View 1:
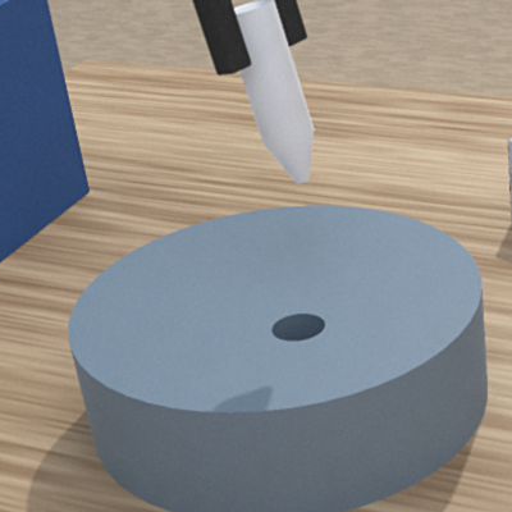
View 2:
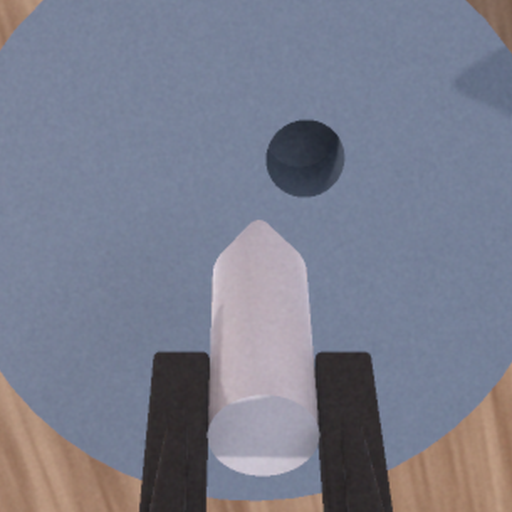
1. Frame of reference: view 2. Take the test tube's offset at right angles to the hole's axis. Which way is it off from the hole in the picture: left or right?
Left
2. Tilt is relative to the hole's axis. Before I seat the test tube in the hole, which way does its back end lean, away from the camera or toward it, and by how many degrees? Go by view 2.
Away from the camera, by 14 degrees.
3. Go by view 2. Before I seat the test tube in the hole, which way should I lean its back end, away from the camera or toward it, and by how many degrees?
Toward the camera, by 14 degrees.
